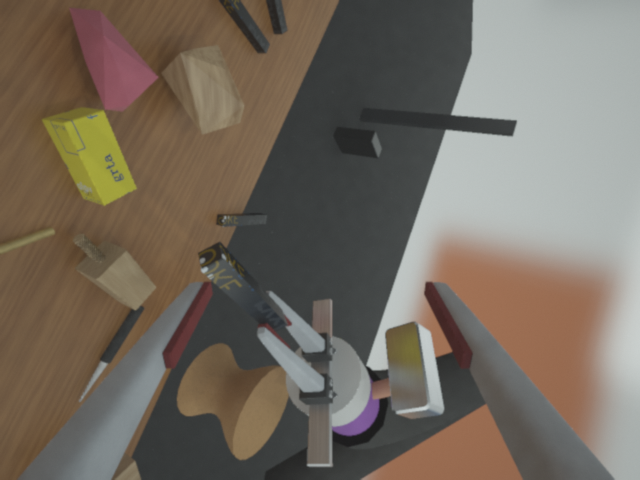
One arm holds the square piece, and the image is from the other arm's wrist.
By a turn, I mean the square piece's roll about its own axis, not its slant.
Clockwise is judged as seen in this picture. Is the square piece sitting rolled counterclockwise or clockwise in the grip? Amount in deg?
counterclockwise, 23°
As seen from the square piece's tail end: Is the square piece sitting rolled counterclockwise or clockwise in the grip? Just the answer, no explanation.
clockwise
